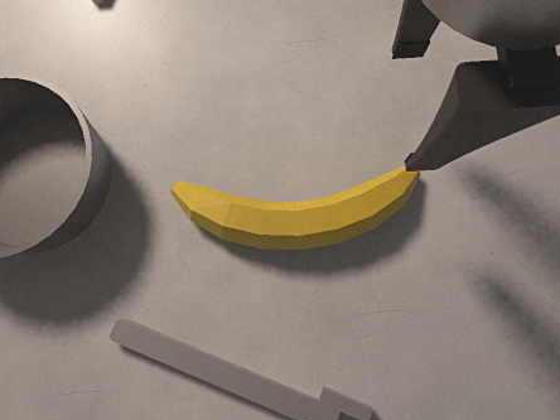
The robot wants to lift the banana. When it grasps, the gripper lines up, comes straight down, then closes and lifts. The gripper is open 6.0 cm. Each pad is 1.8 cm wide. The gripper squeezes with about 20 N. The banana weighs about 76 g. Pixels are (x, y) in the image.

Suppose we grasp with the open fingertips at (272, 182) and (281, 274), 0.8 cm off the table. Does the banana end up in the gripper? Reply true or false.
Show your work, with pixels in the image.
Way in: clear.
The fingers overlap it by 1.9 cm from their tips.
Width at the pads: 3.3 cm
Once gripped, the pads press on it head-on.
Weight: about 76 g
Center of mass: (297, 213), 1.8 cm horizontally from the middle of where it's gripped
The pads can hold that.
Answer: true
